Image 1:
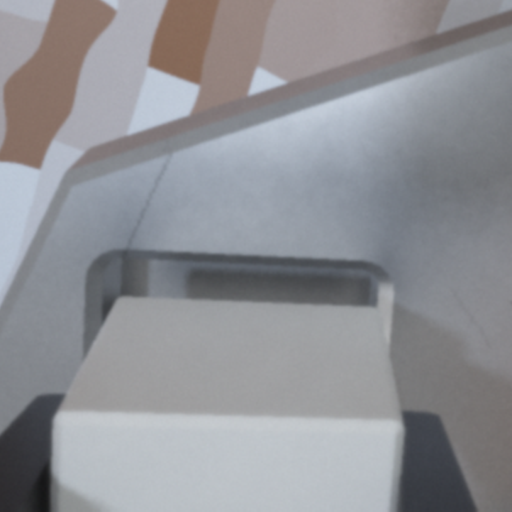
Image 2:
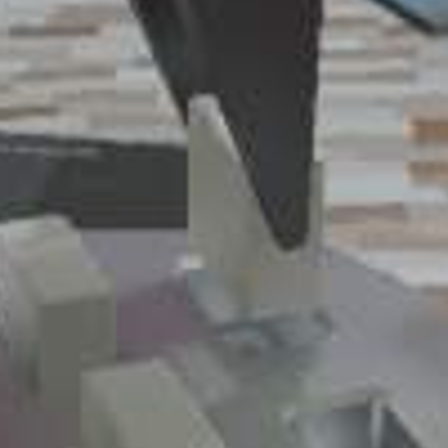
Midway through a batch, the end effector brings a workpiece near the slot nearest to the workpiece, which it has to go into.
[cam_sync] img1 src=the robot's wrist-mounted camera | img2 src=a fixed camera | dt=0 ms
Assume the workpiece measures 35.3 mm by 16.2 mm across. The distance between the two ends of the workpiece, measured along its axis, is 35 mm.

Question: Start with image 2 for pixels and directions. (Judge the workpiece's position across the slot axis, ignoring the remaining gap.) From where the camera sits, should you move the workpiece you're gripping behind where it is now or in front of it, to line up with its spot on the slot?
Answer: Behind

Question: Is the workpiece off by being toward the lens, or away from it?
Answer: Toward the lens, 1.7 mm.

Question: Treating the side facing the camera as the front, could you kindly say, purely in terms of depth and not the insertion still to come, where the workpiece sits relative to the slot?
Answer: In front of it
